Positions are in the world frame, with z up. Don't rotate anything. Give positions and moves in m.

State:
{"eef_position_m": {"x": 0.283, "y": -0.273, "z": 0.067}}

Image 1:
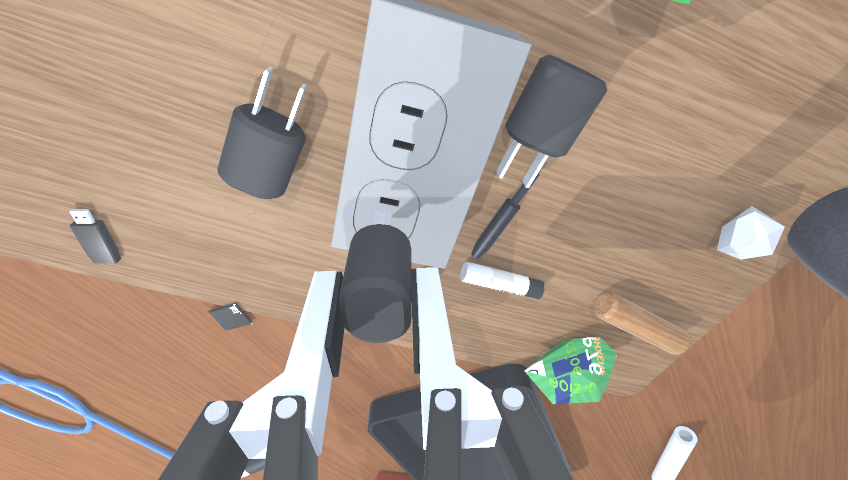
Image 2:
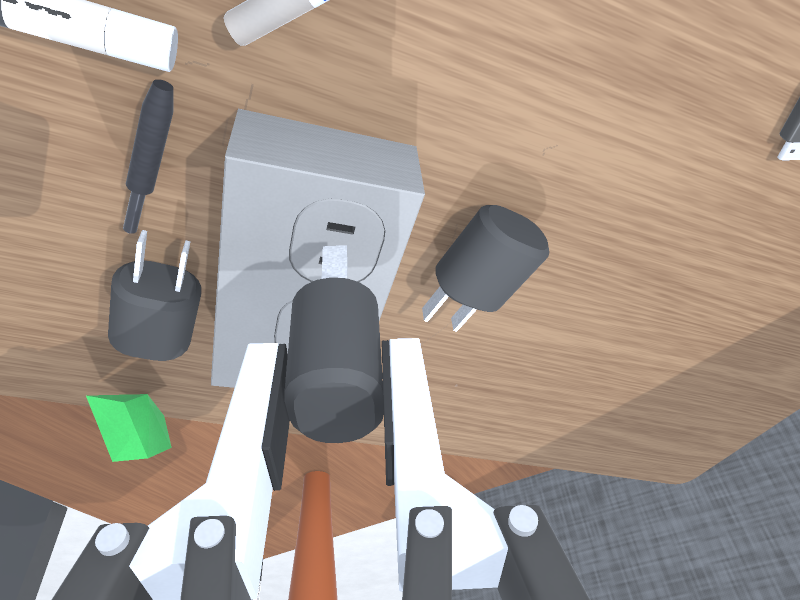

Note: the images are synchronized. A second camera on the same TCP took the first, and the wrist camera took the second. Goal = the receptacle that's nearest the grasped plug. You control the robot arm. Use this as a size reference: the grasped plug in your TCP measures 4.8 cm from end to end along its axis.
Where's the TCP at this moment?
{"x": 0.283, "y": -0.273, "z": 0.067}
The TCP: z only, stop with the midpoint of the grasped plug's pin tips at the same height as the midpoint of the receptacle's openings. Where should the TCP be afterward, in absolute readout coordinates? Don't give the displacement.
{"x": 0.283, "y": -0.273, "z": 0.059}
